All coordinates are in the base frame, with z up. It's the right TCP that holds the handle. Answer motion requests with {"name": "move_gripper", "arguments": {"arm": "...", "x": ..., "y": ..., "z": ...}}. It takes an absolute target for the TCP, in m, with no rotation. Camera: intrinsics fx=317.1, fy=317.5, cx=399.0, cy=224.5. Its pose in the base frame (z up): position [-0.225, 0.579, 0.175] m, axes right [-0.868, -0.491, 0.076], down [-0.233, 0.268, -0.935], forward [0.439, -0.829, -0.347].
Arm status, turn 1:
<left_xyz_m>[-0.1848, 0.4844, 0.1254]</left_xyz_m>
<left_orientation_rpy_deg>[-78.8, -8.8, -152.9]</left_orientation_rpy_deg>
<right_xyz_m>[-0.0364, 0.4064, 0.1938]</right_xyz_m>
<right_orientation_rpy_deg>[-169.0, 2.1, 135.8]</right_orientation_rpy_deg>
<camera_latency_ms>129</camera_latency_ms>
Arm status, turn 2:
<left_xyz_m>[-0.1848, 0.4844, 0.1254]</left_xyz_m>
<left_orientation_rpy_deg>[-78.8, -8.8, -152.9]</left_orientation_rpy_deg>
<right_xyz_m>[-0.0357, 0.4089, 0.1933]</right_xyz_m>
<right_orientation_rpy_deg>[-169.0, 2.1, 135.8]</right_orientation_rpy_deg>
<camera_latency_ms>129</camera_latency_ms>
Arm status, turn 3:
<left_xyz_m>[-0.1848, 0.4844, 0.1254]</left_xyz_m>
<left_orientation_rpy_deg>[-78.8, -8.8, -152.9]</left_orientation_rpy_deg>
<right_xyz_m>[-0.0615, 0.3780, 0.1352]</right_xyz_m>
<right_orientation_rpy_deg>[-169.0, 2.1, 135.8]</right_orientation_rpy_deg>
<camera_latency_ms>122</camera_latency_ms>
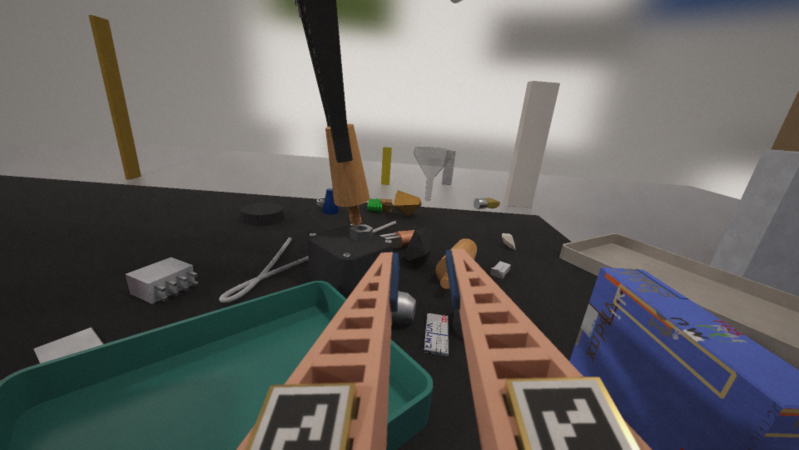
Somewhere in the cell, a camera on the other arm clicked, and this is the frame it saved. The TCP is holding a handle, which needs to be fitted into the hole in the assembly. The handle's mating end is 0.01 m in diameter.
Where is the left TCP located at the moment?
[-0.1848, 0.4844, 0.1254]
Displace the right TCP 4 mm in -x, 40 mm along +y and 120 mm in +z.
{"name": "move_gripper", "arguments": {"arm": "right", "x": -0.0655, "y": 0.4180, "z": 0.2552}}
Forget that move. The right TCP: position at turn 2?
[-0.0357, 0.4089, 0.1933]
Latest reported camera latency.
122 ms
